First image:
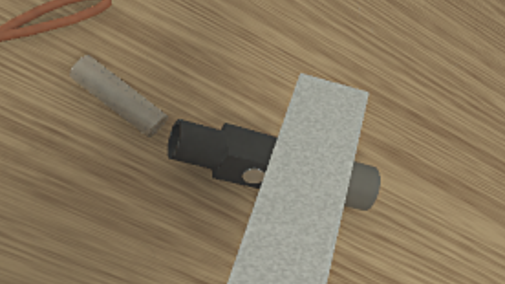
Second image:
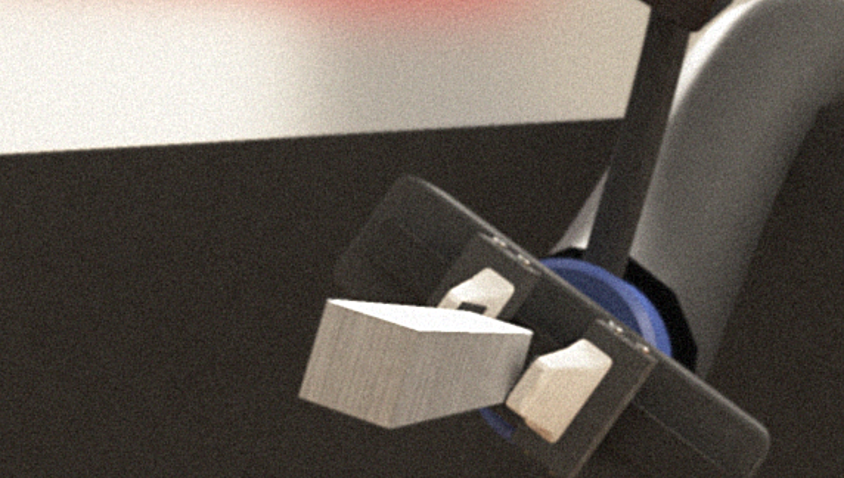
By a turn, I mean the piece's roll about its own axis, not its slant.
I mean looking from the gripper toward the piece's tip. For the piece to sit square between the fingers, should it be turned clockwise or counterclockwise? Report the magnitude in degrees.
counterclockwise, 20°

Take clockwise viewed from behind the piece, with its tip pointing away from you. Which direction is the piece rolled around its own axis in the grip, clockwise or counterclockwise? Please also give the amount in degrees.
clockwise, 20°

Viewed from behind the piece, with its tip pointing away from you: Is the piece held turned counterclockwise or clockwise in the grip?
clockwise

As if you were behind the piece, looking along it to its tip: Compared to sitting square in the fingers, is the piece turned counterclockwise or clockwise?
clockwise
